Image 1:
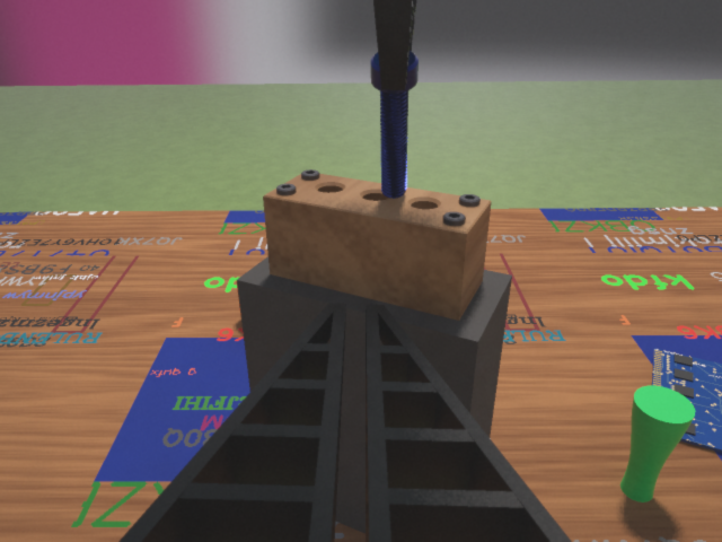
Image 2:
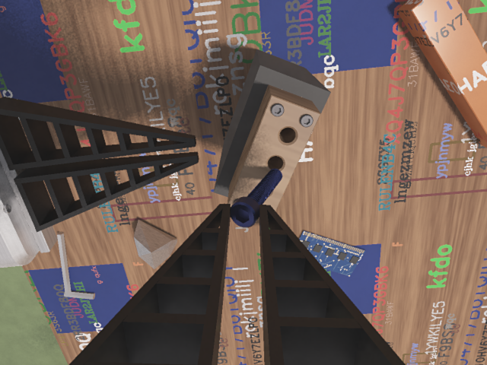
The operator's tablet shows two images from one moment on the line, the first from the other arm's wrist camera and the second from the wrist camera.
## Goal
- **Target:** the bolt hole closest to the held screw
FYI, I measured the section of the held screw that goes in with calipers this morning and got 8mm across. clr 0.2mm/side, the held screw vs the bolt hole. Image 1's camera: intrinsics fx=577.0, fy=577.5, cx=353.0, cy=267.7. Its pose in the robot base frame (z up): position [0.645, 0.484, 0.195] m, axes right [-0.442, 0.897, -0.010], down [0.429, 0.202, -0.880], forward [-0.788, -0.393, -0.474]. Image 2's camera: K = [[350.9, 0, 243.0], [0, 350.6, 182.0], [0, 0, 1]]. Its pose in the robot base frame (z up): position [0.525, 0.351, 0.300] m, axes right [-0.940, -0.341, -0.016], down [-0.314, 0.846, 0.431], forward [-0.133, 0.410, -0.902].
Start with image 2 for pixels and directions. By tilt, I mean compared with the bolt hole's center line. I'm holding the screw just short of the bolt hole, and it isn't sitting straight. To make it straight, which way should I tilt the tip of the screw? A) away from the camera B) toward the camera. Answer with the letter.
B

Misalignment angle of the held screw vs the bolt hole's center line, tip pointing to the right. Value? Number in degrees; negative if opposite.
22

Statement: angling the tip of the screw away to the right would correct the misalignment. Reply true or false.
false

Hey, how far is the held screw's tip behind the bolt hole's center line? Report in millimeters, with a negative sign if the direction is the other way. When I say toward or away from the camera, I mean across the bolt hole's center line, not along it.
6

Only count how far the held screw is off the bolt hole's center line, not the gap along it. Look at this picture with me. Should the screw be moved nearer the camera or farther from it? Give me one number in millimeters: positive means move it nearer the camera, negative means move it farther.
+6 mm

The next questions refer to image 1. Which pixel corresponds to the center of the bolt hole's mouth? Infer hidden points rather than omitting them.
(375, 194)

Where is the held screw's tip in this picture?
(393, 190)

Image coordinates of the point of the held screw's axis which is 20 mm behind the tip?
(394, 139)

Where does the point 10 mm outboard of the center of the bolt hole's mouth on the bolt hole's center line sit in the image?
(375, 164)

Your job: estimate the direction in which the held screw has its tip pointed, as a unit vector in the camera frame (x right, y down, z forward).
[0.05, 0.64, 0.77]

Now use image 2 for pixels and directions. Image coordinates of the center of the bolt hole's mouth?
(275, 164)

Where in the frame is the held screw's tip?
(275, 175)

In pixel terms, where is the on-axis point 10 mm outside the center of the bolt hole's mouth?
(276, 171)

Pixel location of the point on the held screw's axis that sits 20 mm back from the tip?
(262, 190)

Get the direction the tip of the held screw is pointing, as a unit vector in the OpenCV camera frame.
[0.39, -0.40, 0.83]

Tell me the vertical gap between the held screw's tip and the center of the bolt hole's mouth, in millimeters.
2 mm

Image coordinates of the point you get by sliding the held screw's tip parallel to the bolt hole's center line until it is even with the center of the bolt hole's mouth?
(275, 173)

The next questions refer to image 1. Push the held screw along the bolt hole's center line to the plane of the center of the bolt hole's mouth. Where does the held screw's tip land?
(393, 195)

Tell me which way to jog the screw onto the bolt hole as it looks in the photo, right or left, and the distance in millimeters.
Left, 6 millimeters

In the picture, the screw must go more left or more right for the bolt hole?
More left
